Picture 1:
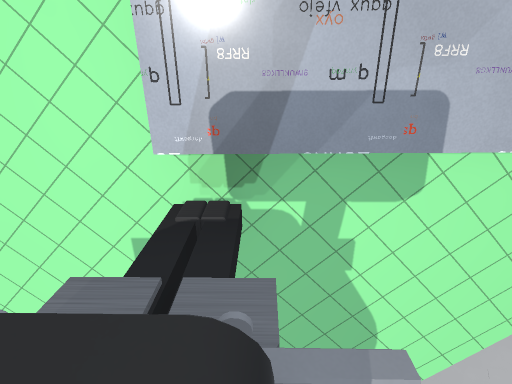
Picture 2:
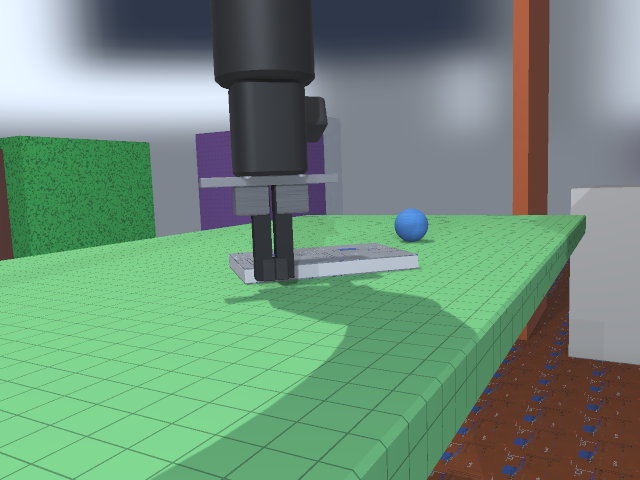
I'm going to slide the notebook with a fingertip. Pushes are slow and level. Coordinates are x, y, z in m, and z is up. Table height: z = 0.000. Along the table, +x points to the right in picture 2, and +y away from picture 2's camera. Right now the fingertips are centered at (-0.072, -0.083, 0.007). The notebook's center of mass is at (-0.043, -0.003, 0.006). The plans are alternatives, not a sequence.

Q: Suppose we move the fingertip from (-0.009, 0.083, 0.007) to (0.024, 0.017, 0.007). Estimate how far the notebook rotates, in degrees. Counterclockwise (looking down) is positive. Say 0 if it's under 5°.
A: -27

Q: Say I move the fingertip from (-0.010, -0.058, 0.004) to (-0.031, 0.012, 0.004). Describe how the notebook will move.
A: It slides, and turns counterclockwise by about 15° (seen from above).

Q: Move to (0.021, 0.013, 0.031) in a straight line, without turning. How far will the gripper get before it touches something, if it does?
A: All the way

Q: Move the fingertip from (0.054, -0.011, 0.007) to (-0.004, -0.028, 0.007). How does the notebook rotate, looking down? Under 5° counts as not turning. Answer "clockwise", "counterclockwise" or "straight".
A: clockwise

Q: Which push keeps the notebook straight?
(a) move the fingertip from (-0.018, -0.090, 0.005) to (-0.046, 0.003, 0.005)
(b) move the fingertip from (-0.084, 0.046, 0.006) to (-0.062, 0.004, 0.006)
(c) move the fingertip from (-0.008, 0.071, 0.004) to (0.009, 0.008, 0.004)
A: (a)

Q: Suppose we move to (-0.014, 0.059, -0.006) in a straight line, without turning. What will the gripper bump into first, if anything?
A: The notebook

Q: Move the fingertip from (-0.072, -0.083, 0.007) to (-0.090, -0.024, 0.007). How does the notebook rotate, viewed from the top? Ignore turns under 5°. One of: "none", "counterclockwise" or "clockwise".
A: clockwise

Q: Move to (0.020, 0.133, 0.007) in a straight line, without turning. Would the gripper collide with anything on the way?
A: Yes

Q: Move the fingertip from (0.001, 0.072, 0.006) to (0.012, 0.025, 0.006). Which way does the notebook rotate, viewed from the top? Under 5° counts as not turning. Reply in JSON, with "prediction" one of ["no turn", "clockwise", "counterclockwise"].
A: {"prediction": "clockwise"}

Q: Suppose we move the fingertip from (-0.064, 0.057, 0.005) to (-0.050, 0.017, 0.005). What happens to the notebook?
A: It slides along with almost no turn.

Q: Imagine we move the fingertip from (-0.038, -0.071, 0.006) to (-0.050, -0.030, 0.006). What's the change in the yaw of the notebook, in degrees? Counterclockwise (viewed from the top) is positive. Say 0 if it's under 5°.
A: -6
